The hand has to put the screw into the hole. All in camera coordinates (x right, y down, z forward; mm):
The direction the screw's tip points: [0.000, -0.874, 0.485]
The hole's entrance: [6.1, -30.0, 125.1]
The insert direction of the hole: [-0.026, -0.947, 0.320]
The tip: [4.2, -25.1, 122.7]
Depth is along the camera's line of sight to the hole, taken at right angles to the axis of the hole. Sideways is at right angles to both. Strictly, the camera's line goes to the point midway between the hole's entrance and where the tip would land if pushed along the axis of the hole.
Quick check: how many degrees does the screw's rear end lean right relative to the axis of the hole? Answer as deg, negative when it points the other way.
-1
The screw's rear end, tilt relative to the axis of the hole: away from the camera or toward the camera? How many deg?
10 degrees toward
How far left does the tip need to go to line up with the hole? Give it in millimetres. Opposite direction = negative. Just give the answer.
-2.0
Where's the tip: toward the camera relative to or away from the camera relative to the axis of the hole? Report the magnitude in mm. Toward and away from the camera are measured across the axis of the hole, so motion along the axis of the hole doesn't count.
0.8 mm toward
